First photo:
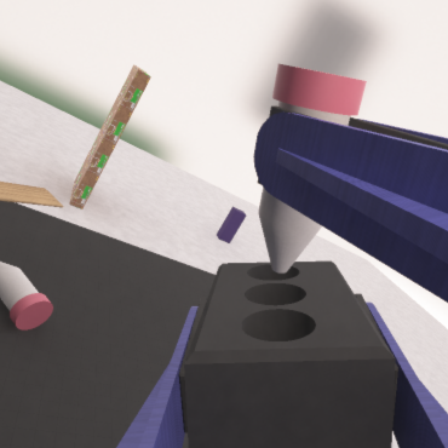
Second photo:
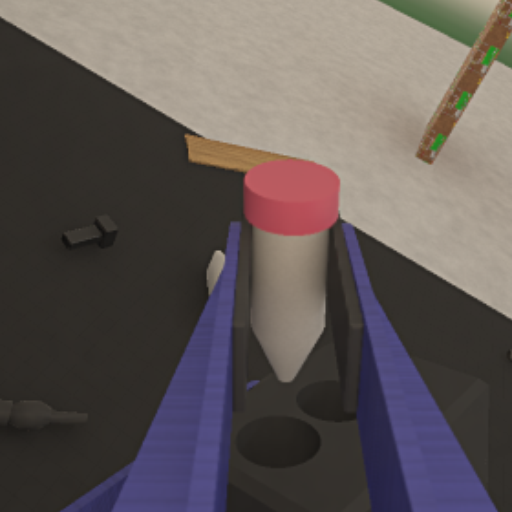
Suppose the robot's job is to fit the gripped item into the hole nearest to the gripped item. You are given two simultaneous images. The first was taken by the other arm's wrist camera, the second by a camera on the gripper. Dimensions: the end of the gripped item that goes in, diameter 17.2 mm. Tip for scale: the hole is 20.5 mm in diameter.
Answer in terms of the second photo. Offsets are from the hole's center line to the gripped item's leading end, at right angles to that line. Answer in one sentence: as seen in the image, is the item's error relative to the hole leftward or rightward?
Its error is rightward.

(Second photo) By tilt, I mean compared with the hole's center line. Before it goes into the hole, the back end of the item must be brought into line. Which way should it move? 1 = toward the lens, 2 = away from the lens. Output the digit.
2

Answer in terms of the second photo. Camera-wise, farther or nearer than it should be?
Farther
